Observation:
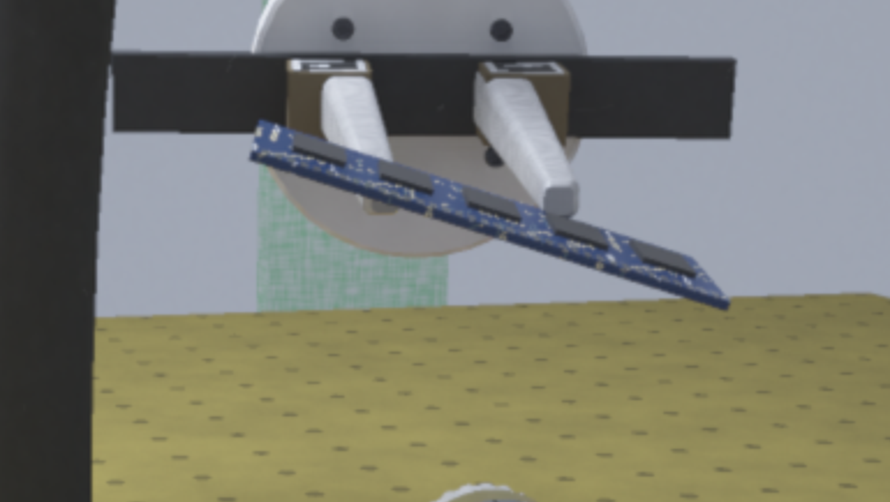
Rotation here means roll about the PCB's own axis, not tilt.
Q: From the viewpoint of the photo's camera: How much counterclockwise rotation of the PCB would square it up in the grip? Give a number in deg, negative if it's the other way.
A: 16.7

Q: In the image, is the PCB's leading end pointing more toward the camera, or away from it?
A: toward
